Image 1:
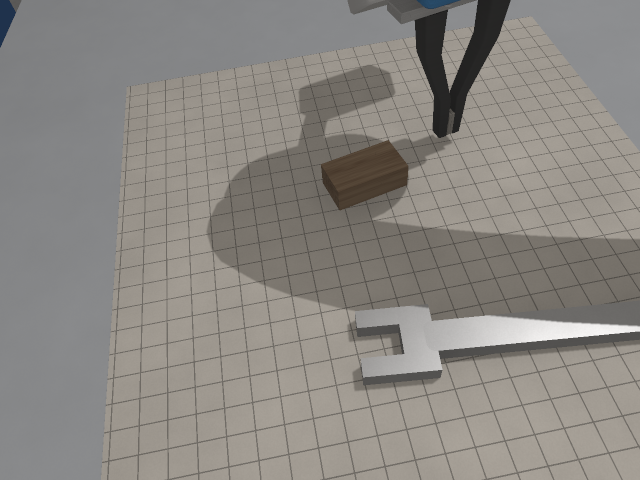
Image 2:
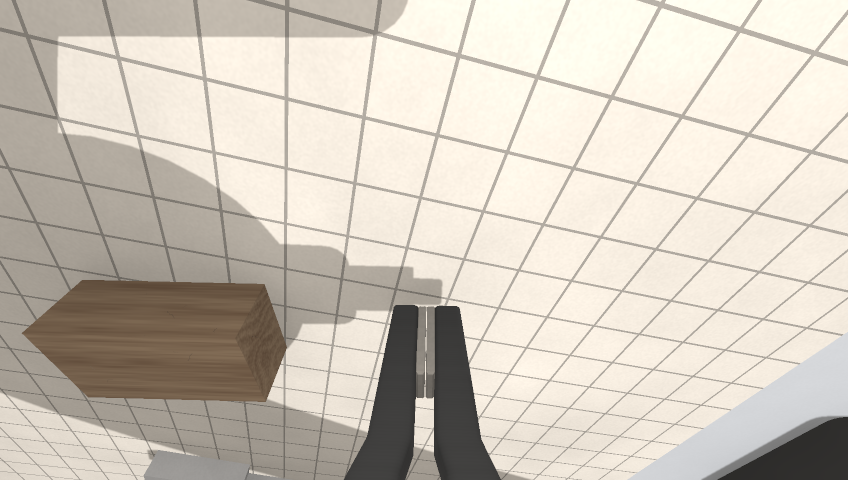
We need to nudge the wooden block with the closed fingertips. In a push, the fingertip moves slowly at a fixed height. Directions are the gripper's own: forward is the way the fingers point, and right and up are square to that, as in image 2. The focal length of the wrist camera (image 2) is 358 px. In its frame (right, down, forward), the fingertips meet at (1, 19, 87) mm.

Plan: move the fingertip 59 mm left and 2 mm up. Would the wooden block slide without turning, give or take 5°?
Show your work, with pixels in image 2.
The push goes from (426, 319) to (180, 307).
In image 2, it goes mostly left.
The center of mass is at (174, 341).
The push's line passes above the center of mass.
Pushing left, above the center of mass, turns it counterclockwise.
Answer: No.
